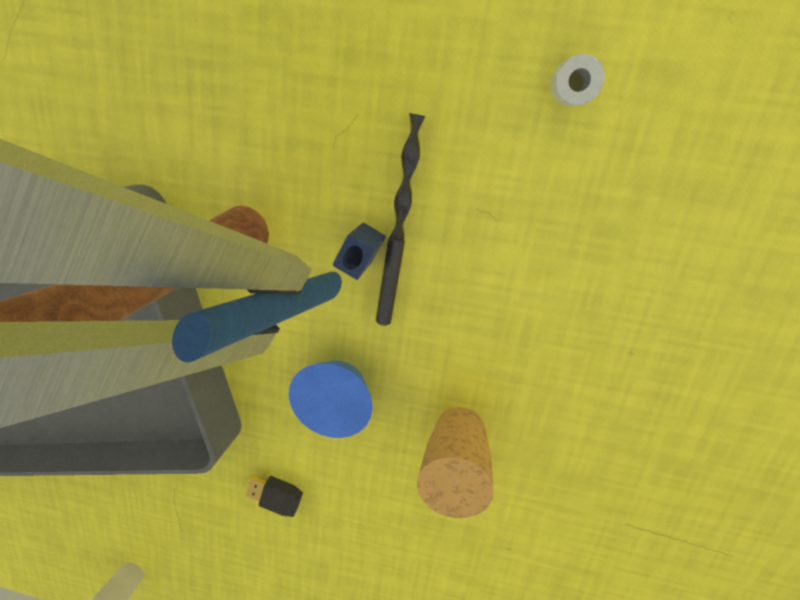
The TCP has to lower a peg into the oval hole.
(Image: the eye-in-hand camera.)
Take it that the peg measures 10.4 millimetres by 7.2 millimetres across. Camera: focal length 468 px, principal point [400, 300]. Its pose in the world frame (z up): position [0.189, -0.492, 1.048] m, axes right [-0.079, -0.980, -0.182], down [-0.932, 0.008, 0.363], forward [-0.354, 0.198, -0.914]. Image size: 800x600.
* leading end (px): [329, 286]
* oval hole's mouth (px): [352, 257]
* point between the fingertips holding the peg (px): [283, 305]
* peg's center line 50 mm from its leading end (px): [242, 318]
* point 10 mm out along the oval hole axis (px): [345, 265]
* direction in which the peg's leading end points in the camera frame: [0.24, -0.17, 0.96]
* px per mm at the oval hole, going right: 2.5
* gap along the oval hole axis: 0.037 m
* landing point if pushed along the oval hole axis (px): [359, 254]
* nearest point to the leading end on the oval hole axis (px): [321, 289]
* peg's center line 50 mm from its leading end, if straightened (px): [257, 362]
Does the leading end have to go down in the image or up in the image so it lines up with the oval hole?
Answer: down
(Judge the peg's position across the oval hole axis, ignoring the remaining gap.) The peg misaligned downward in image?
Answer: No
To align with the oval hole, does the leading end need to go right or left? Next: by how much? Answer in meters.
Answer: left, 0.003 m
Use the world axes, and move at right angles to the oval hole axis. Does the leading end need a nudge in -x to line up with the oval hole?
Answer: yes
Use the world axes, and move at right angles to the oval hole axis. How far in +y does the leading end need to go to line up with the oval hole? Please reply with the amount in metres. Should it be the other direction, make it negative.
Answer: +0.003
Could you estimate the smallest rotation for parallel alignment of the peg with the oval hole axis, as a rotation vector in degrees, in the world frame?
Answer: [2, -12, 0]
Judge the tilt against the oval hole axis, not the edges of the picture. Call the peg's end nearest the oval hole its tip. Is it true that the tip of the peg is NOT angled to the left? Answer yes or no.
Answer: yes
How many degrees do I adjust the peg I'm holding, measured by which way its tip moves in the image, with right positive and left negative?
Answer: -3°
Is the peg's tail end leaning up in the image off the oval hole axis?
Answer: yes
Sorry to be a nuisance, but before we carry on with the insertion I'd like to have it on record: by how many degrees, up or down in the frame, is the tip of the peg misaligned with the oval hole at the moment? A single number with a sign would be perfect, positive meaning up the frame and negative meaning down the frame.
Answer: -11°
